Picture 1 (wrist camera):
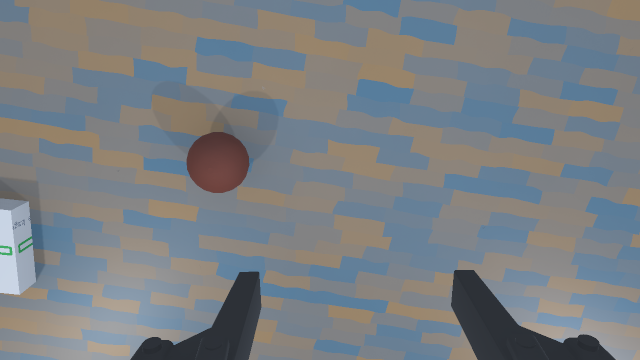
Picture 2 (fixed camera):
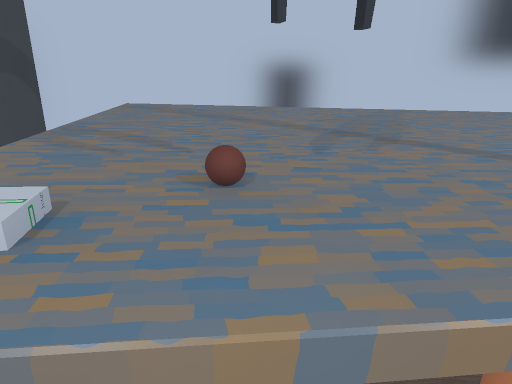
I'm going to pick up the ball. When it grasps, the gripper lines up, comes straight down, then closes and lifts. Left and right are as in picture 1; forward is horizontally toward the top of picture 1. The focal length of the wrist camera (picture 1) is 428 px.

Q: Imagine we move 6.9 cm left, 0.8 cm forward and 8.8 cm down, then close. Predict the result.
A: The fingers miss it, and close on air.

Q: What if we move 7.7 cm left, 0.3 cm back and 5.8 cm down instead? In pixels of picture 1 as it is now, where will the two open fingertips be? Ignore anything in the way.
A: (115, 229) and (252, 228)
